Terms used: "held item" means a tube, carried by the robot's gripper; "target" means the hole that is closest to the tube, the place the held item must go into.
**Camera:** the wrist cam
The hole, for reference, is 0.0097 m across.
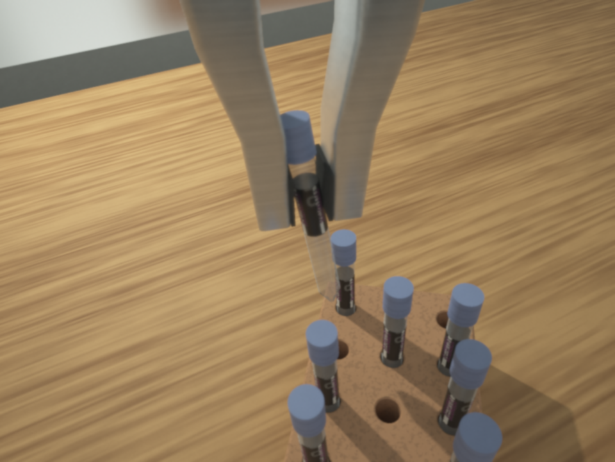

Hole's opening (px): [338, 349]
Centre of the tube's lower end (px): [331, 299]
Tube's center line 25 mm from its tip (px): [322, 257]
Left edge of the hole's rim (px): [326, 349]
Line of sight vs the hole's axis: 33°
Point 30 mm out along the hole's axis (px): [335, 305]
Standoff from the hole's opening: 26.7 mm
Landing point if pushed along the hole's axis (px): [334, 338]
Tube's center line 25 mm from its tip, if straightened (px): [328, 255]

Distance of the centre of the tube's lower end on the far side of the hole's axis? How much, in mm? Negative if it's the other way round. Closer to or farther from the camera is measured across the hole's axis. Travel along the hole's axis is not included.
5.6

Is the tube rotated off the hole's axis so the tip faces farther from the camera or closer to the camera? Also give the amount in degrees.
1° farther

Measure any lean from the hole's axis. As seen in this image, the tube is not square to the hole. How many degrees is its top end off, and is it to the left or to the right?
6 degrees, to the left

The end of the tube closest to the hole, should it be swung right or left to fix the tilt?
It should be swung left.
